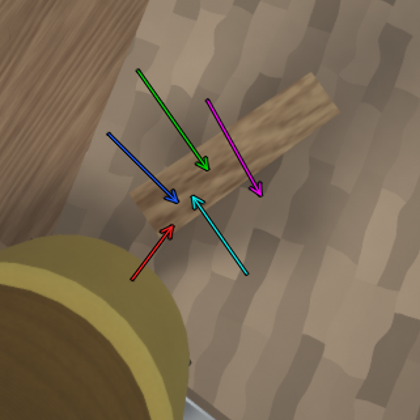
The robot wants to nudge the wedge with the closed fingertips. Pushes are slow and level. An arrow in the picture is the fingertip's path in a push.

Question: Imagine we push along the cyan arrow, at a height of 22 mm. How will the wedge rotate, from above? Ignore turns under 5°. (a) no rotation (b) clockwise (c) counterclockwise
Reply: b
